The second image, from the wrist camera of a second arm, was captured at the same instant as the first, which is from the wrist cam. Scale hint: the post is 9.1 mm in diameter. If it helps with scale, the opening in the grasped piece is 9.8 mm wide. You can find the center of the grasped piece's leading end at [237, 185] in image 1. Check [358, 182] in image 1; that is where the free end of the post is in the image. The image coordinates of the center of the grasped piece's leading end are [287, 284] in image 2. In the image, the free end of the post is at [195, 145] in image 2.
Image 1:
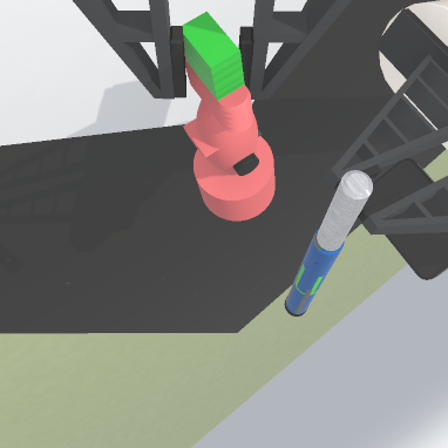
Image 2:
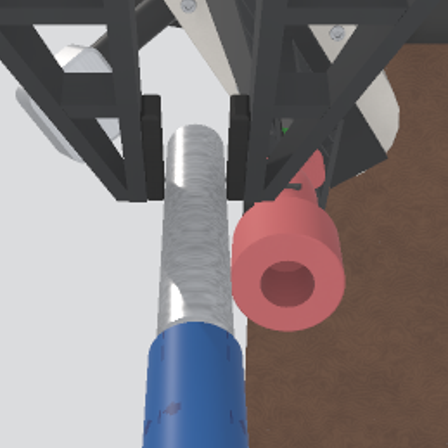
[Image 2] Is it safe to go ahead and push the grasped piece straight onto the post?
No. Swing the grasped piece's rear end 3.2° to the left and 5.8° toward the viewer, pivoting on its leading end. Shift the grasped piece 14 mm to the left and 32 mm toward the viewer. Then push it straight on.
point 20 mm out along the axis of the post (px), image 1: [373, 151]
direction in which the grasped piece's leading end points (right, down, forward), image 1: [0.11, 0.52, 0.85]
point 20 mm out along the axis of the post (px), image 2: [195, 92]
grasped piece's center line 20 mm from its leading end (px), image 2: [284, 231]
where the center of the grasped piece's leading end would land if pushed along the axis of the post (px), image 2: [288, 294]
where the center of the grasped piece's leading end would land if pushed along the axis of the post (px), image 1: [237, 189]

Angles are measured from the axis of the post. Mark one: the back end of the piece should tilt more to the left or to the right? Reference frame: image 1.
right

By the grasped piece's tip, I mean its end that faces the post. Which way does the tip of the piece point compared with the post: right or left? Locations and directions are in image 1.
Right
